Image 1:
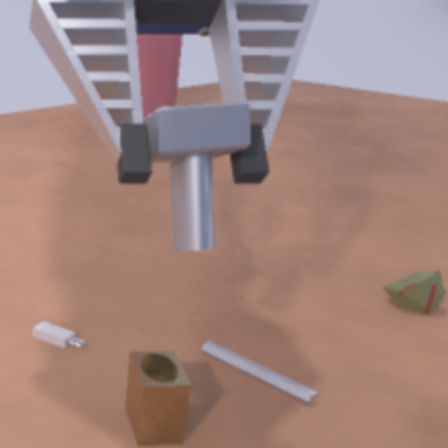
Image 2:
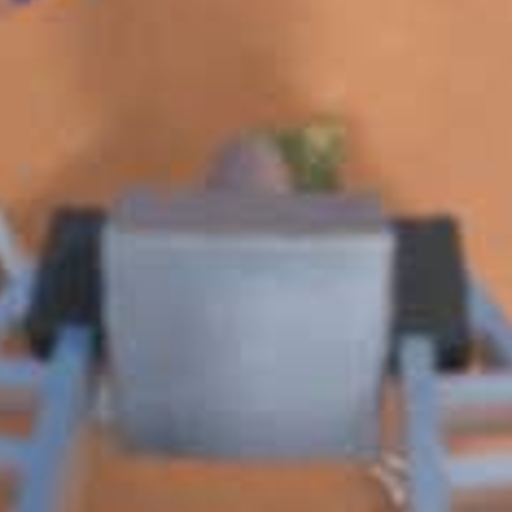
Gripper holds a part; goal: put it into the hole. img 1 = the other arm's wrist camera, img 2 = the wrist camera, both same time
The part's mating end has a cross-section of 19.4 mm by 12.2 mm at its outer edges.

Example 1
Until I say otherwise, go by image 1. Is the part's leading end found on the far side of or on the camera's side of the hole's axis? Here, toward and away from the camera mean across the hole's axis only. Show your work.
Tip at (193, 249), hole at (159, 367)
Gap along the axis ≈ 43.9 mm
Pushed straight in, it lands at (178, 366)
Its miss has a component of 3.8 px away from the camera
Scale that way ≈ 1.45 px/mm
Offset = 3.8 / 1.45 = 2.6 mm
So: far side
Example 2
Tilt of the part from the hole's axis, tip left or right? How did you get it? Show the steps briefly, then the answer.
Tip at (193, 249)
30 mm back along its center line: (190, 153)
If it were straight, that would be at (205, 155)
The difference has a component of 14.7 px left
At about 3.37 px/mm, that's 14.7 / 3.37 = 4.4 mm
Its tail end leans asin(4.4 / 30) = 8° that way, so its tip points right
So: right
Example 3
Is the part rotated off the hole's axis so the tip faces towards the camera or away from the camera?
towards
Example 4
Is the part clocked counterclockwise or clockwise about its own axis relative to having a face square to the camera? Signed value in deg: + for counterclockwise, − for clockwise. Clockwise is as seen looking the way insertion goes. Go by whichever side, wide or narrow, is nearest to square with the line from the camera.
17
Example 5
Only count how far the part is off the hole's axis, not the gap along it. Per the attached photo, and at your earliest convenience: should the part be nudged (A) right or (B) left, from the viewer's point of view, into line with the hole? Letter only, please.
B
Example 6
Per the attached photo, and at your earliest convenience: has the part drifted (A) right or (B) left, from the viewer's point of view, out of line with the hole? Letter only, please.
A
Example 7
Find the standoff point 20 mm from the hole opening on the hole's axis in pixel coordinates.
(164, 317)
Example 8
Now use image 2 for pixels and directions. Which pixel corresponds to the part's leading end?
(247, 201)
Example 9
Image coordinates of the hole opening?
(296, 191)
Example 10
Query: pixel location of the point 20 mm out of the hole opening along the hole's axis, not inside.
(297, 194)
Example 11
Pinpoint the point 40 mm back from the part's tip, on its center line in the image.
(247, 349)
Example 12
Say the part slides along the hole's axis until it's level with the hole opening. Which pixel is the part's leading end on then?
(256, 192)
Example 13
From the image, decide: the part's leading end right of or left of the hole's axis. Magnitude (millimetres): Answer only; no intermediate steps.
left, 7.1 mm
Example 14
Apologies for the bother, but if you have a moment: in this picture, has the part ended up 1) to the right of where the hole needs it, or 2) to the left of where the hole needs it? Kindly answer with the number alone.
2
